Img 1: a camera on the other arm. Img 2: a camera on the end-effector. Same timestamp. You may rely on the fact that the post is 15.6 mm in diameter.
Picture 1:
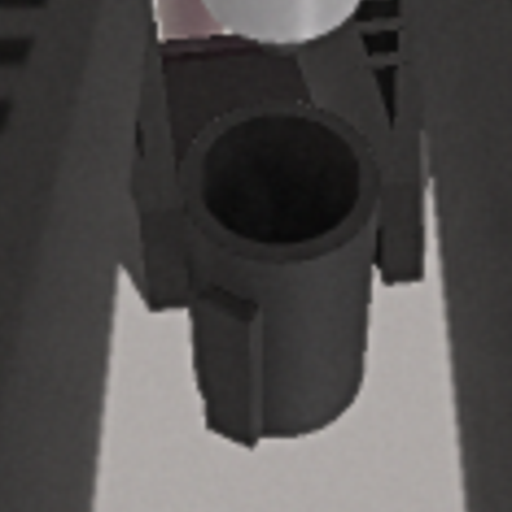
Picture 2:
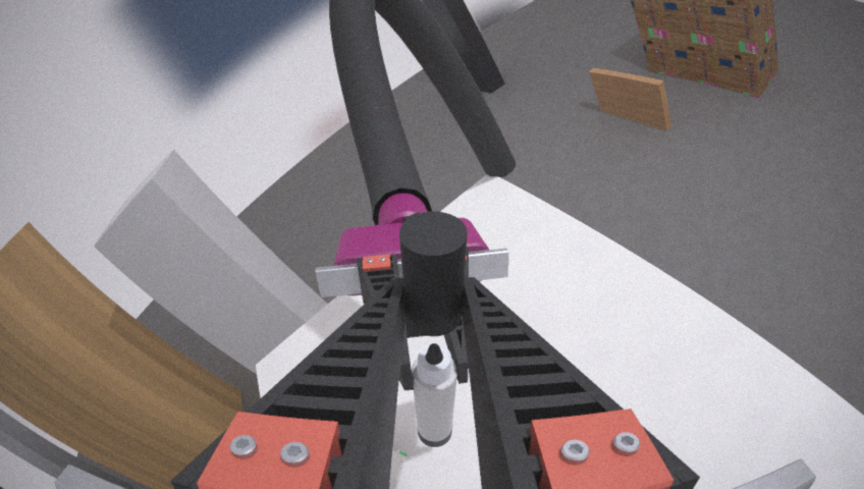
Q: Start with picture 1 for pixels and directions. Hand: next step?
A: It's lined up and straight, so guide it straight on.
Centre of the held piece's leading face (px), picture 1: (279, 178)
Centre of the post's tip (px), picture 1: (280, 35)
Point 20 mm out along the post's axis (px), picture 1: (280, 164)
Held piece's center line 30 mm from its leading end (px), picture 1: (279, 325)
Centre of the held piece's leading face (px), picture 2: (433, 314)
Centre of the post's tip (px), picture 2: (434, 347)
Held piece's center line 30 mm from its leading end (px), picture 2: (433, 255)
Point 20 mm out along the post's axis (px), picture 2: (433, 318)
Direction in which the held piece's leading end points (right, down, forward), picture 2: [0.00, 0.74, 0.68]
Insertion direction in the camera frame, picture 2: [0.01, 0.74, 0.67]
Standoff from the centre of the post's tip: 22.5 mm
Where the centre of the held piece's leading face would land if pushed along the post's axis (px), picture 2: (434, 348)
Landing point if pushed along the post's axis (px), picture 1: (280, 33)
